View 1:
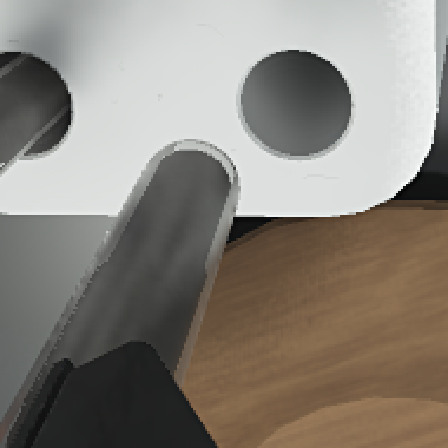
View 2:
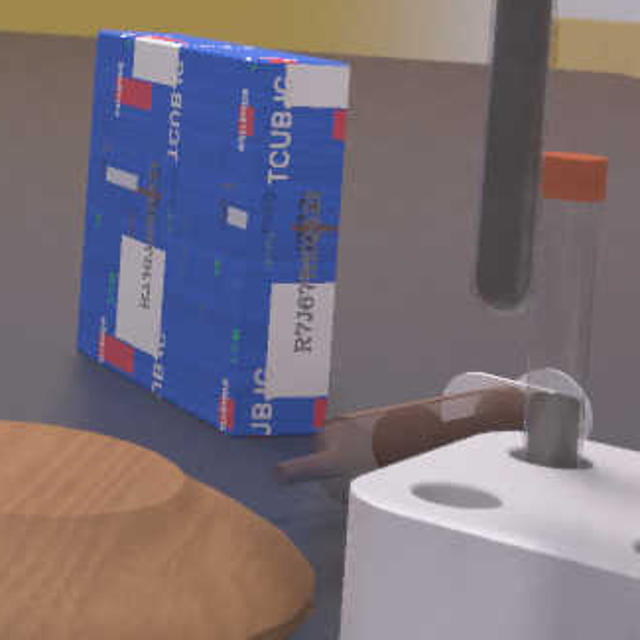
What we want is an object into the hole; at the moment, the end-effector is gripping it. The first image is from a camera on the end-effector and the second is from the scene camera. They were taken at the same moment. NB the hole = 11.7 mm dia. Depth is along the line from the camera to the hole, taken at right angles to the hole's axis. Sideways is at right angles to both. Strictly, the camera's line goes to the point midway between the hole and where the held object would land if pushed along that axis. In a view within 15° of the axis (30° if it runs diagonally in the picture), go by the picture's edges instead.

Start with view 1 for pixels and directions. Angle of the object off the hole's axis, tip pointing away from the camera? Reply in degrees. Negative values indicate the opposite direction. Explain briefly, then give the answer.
Tip at (197, 172)
20 mm back along its center line: (155, 270)
If it were straight, that would be at (127, 285)
The difference has a component of 25.0 px closer to the camera
At about 12.7 px/mm, that's 25.0 / 12.7 = 2.0 mm
Its tail end leans asin(2.0 / 20) = 6° that way, so its tip points farther from the camera
Answer: +6

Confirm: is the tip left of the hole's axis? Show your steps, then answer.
Tip at (197, 172), hole at (295, 104)
Gap along the axis ≈ 23.5 mm
Pushed straight in, it lands at (251, 84)
Its miss has a component of 48.2 px left
Scale that way ≈ 9.72 px/mm
Offset = 48.2 / 9.72 = 5.0 mm
Answer: yes
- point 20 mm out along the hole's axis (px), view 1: (258, 180)
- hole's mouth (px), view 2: (457, 494)
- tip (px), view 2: (500, 314)
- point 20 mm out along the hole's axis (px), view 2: (467, 342)
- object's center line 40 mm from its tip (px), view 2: (523, 14)
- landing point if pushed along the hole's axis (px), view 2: (487, 492)

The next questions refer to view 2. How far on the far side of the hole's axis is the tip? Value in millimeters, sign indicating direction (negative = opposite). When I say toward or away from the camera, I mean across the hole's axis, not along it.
+3.2

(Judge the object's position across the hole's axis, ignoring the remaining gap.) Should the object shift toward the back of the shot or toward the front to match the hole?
Toward the front
